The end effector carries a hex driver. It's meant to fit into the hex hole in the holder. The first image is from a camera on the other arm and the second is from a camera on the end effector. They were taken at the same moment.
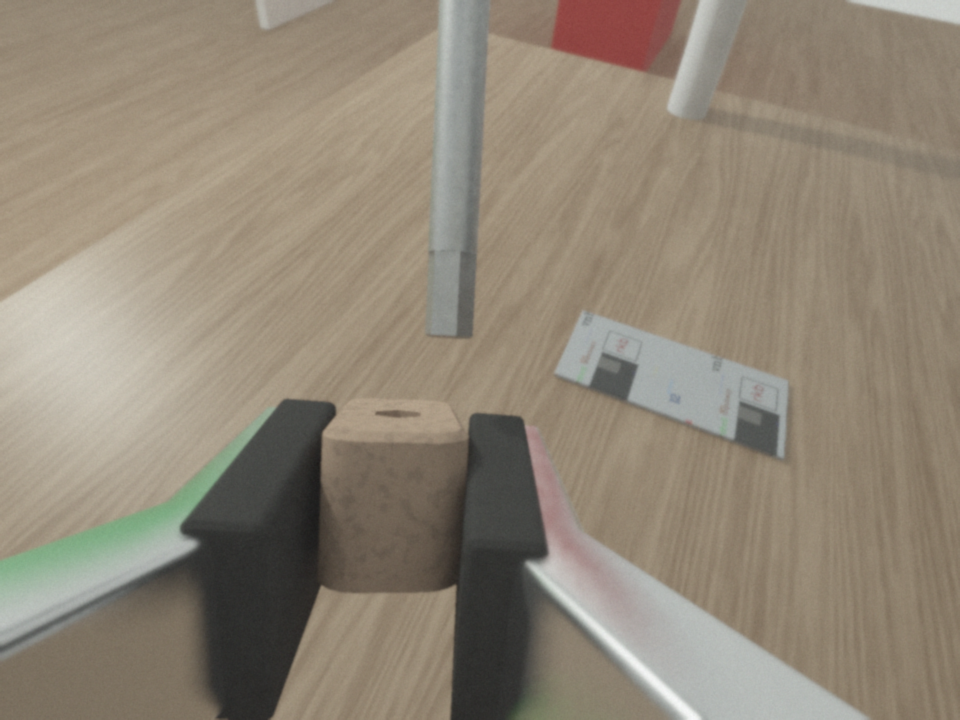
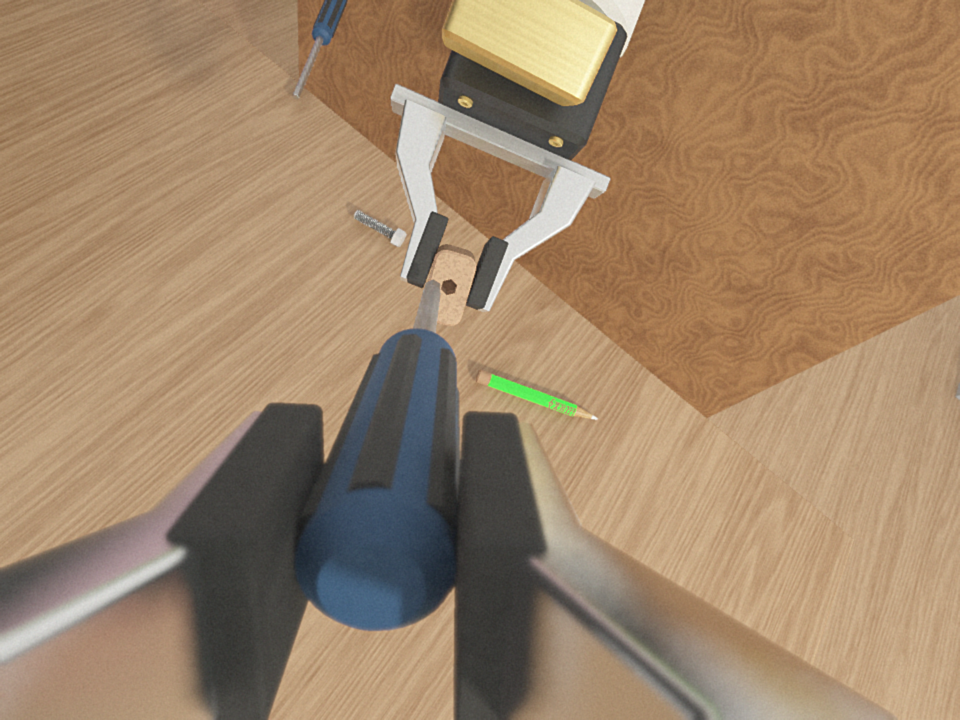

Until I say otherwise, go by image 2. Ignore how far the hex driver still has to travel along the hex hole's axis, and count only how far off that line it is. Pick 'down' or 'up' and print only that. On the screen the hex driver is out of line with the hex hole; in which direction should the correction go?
down
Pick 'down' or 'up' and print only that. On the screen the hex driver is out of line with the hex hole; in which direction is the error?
up
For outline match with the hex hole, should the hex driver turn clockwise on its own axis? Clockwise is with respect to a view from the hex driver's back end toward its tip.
yes
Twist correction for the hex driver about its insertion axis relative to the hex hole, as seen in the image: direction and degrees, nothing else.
clockwise 13°
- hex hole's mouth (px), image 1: (397, 413)
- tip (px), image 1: (448, 338)
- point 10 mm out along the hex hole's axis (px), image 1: (401, 330)
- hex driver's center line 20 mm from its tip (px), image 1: (456, 168)
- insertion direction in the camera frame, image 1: [-0.05, 1.00, 0.05]
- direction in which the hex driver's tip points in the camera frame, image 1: [-0.05, 1.00, 0.05]
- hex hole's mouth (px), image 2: (448, 287)
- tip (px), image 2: (433, 287)
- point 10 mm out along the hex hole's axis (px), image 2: (448, 293)
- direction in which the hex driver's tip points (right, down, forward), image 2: [-0.04, -0.33, 0.94]
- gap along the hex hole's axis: 9.4 mm
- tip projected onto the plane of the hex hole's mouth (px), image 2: (434, 281)
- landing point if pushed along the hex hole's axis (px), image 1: (444, 415)
